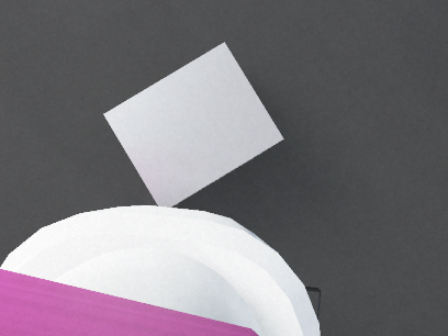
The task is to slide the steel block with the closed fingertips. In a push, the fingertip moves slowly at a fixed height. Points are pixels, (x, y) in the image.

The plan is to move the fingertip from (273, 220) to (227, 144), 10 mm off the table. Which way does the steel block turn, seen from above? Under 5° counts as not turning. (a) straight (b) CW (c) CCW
c
